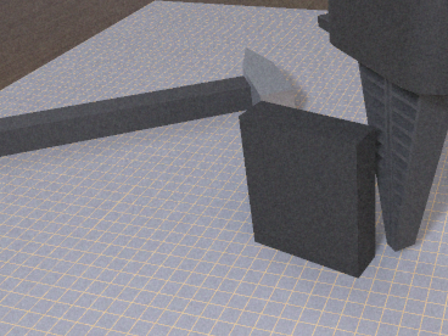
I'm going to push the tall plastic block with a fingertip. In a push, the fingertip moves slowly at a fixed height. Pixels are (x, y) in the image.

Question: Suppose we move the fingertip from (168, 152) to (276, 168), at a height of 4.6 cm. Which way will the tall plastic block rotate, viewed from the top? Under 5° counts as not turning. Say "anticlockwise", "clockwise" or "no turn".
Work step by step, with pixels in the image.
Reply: In the image, it goes mostly right.
The center of mass is at (309, 189). Projected to the push's height, it's at (308, 172).
The push's line passes through the center of mass.
Pushing right, through the center of mass, slides it with almost no turn.
Answer: no turn
